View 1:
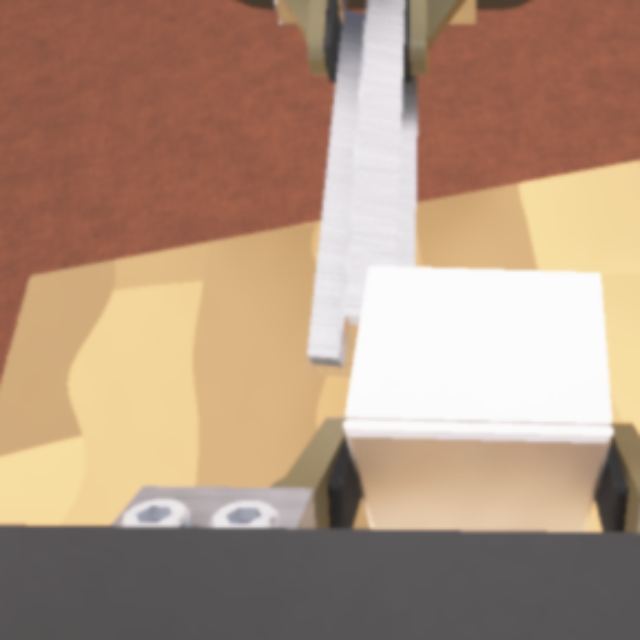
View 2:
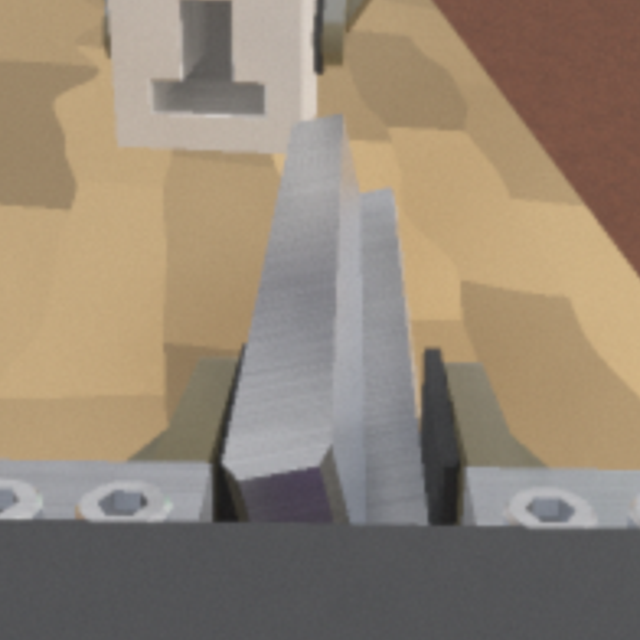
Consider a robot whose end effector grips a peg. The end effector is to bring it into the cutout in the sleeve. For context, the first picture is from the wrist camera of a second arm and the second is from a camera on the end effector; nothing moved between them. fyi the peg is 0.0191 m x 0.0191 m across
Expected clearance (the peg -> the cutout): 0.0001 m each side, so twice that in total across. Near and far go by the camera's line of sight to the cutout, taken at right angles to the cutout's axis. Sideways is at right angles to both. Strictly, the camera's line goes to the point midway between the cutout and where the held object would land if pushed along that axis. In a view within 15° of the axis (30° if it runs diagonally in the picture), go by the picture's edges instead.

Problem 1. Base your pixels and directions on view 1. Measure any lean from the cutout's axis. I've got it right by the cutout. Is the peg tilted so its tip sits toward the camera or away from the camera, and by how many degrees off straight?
Tip away from the camera, 2°

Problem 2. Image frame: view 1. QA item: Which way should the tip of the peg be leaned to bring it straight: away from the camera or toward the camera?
The tip should be leaned 2° toward the camera.

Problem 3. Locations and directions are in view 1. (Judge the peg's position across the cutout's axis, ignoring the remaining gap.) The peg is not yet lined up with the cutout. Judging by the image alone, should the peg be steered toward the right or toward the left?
Toward the right

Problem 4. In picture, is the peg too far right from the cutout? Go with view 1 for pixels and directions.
No

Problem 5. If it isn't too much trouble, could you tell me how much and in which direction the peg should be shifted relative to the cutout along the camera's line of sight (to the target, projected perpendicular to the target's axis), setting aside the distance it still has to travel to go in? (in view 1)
18 mm toward the camera

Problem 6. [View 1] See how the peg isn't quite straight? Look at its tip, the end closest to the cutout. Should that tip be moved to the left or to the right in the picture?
Left

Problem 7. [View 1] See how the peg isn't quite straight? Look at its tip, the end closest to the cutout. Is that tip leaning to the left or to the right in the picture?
Right

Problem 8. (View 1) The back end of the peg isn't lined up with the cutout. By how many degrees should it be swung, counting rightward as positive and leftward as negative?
+4°
